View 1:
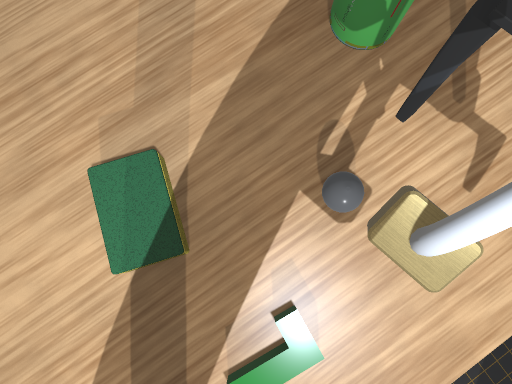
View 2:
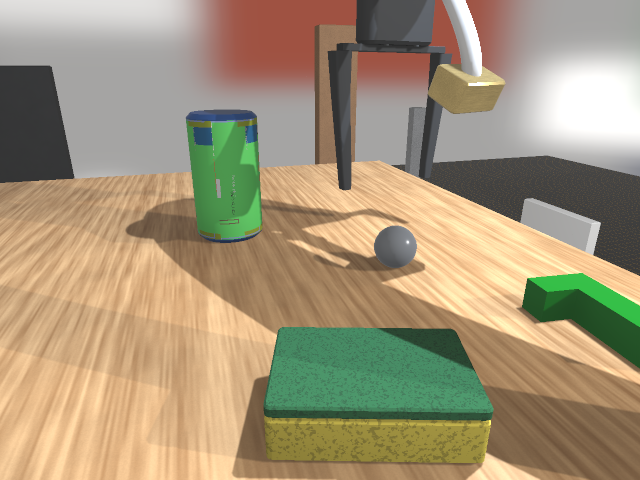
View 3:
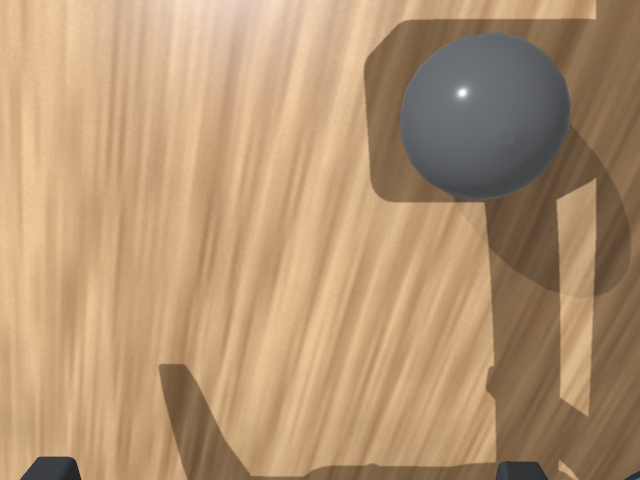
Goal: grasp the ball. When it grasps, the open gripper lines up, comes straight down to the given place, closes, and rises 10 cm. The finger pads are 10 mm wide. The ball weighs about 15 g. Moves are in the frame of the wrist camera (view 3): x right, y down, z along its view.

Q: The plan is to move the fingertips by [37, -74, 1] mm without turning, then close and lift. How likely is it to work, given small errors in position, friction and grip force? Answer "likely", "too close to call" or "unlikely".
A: likely

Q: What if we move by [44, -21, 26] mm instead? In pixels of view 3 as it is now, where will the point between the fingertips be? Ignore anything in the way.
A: [455, 351]

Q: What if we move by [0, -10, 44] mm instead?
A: [295, 374]

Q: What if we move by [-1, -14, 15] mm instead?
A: [283, 389]

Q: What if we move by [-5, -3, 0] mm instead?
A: [262, 459]
